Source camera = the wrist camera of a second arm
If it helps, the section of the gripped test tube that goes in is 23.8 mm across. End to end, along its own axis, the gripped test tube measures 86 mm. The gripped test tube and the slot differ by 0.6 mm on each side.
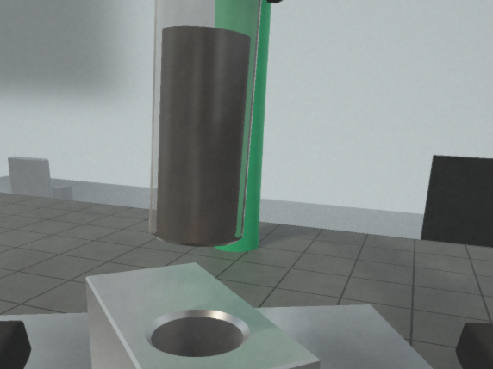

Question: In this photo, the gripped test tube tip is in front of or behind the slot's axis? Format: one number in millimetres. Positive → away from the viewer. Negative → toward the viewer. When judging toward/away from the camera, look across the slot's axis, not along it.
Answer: 0.8
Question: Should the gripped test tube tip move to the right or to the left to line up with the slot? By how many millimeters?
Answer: Right, 0.4 mm
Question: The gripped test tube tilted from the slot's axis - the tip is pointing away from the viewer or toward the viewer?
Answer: Toward
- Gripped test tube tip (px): [196, 236]
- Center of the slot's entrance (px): [197, 330]
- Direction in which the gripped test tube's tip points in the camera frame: [-0.08, 0.96, 0.26]
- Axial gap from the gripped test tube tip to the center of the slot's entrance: 26.4 mm
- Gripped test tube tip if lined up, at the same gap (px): [197, 237]
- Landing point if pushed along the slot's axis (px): [196, 329]
